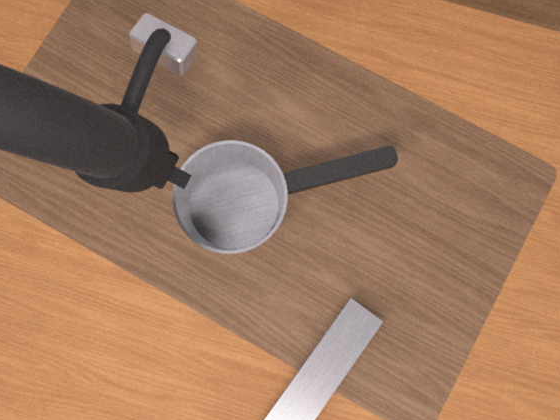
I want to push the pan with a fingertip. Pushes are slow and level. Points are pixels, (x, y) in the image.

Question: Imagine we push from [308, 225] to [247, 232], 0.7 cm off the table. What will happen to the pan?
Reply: It slides, and turns clockwise by about 40° (seen from above).
